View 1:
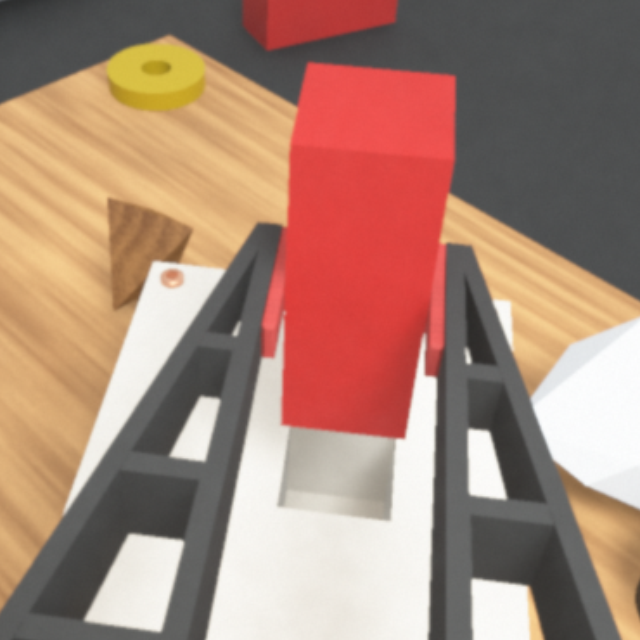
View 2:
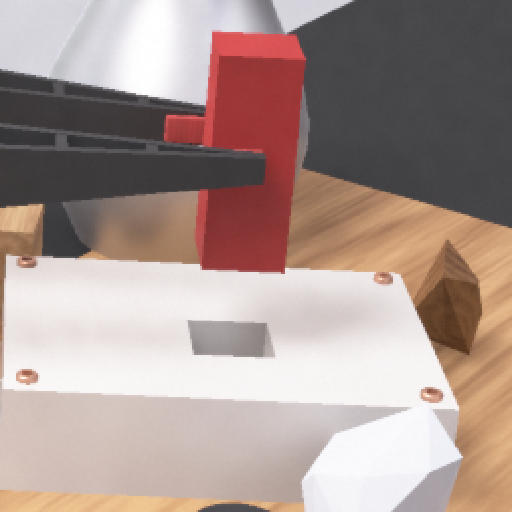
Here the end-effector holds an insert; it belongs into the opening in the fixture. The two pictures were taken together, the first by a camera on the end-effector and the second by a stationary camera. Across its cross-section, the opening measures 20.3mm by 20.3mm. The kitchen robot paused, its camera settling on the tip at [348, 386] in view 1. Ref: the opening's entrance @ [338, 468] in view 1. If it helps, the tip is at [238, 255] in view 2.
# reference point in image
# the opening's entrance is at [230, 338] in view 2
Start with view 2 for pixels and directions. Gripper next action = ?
It's lined up and straight, so slide it straight in.
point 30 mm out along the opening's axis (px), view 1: [352, 354]
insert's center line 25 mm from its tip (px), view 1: [359, 274]
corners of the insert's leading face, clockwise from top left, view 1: [296, 337], [410, 350], [405, 440], [280, 425]
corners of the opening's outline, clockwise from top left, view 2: [186, 319], [266, 323], [275, 358], [193, 354]
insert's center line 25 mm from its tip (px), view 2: [247, 159]
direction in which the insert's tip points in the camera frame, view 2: [-0.05, 0.94, 0.34]
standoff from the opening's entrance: 22.4 mm
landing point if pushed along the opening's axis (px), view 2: [230, 338]
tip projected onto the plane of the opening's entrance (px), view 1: [338, 467]
